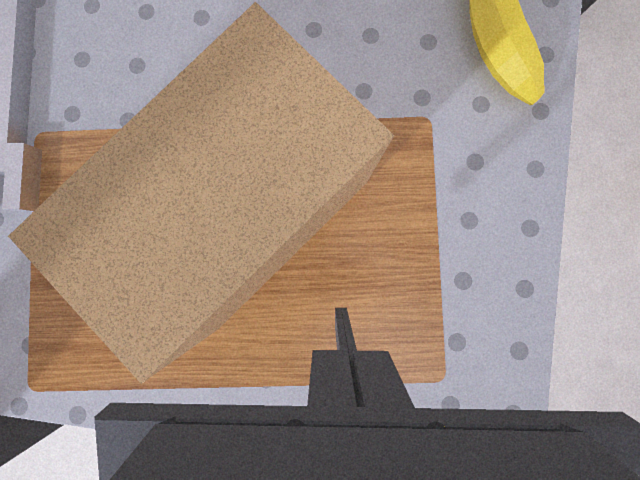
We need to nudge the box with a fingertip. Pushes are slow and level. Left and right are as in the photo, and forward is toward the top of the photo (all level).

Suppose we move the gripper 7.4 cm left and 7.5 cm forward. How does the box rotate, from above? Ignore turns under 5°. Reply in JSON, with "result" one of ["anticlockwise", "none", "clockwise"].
{"result": "none"}
